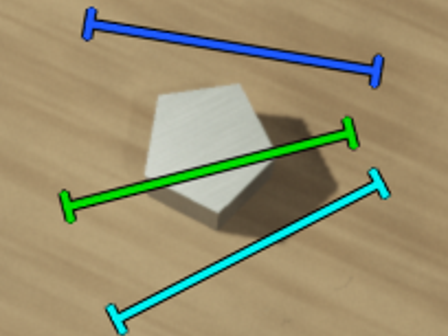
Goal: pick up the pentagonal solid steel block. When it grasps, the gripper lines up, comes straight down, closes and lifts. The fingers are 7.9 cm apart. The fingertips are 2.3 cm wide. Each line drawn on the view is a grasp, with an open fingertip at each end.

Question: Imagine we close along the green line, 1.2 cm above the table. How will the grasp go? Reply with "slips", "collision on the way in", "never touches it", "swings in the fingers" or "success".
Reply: success
